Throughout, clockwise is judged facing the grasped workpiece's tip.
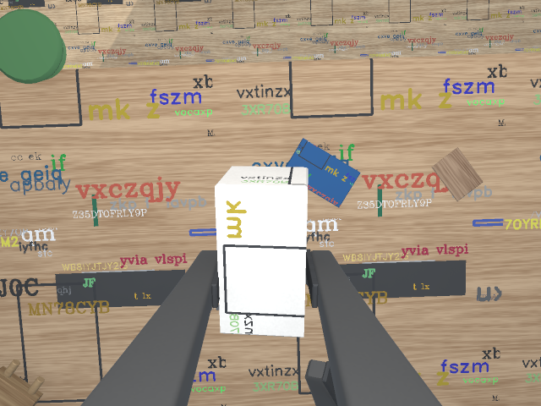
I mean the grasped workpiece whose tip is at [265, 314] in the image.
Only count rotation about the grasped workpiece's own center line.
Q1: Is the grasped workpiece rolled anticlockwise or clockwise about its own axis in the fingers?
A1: anticlockwise
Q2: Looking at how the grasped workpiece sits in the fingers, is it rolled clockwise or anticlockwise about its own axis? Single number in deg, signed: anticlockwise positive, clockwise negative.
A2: 5
